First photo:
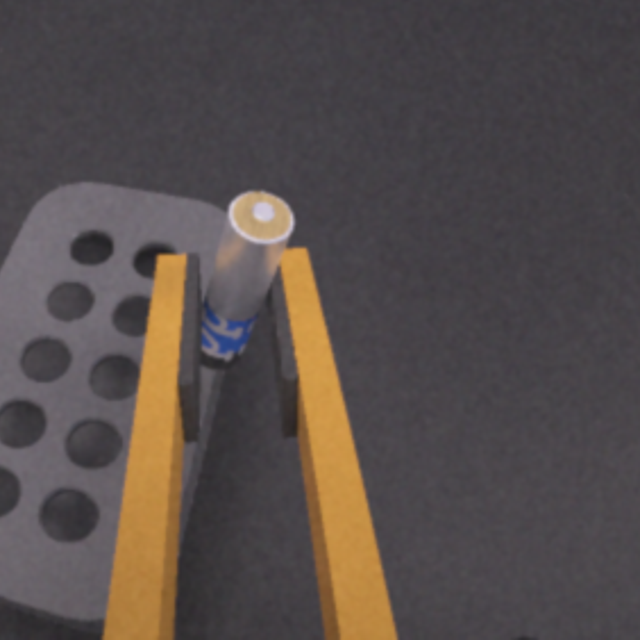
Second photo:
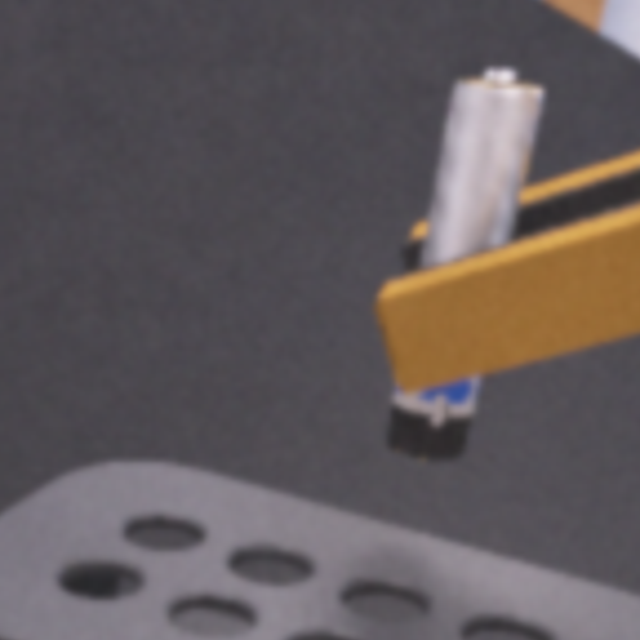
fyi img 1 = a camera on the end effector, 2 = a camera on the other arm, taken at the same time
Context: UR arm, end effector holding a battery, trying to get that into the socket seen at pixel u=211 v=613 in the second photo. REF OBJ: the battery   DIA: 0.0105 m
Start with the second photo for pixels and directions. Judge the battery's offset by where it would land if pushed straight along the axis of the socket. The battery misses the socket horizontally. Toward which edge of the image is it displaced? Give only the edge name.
right
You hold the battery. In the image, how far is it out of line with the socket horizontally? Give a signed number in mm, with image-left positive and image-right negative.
-24 mm
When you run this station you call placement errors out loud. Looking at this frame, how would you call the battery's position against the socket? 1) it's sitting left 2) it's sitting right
2
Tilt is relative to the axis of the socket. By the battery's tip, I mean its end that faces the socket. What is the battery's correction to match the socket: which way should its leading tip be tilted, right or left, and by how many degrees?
Right, 2 degrees
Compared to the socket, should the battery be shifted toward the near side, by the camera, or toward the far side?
Toward the near side, 31 mm.
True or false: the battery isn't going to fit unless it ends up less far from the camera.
True
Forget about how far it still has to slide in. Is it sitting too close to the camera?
No
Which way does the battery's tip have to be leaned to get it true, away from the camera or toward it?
Away
